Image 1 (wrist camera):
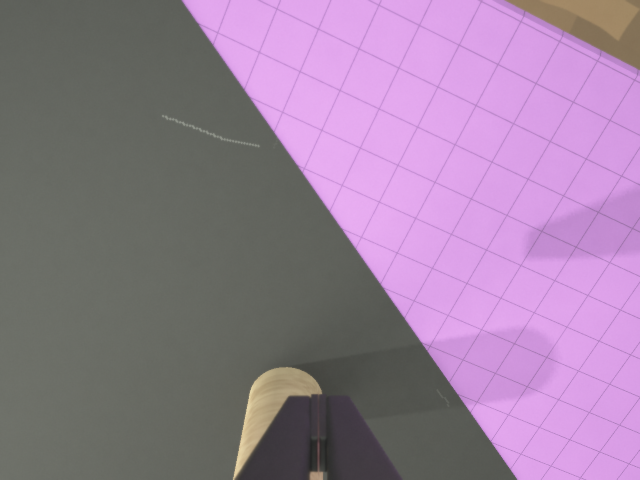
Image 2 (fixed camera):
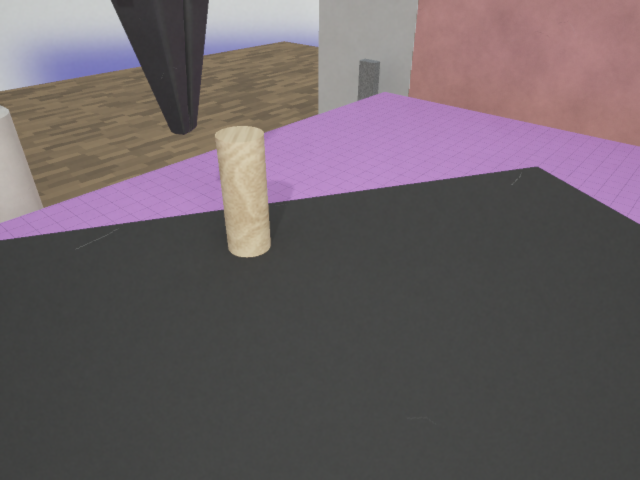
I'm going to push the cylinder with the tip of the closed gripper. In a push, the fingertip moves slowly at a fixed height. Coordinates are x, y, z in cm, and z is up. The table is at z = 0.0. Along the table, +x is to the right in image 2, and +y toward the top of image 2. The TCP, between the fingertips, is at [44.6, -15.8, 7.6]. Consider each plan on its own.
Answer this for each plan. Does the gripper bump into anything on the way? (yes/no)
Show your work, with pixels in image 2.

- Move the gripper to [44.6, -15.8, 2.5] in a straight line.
Path of the gripper's tip: [184, 131] to [194, 197]
Height above the table: 7.6 cm to 2.5 cm
Nothing is in the way.
Answer: no

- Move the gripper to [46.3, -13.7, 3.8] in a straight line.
Path of the gripper's tip: [184, 131] to [221, 168]
Height above the table: 7.6 cm to 3.8 cm
Nothing is in the way.
Answer: no

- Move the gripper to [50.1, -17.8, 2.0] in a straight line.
Path of the gripper's tip: [184, 131] to [266, 216]
Height above the table: 7.6 cm to 2.0 cm
After 3.4 cm, a finger hits the cylinder at [219, 131].
Answer: yes

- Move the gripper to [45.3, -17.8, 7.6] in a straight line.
Path of the gripper's tip: [184, 131] to [188, 141]
Height above the table: 7.6 cm to 7.6 cm
Nothing is in the way.
Answer: no
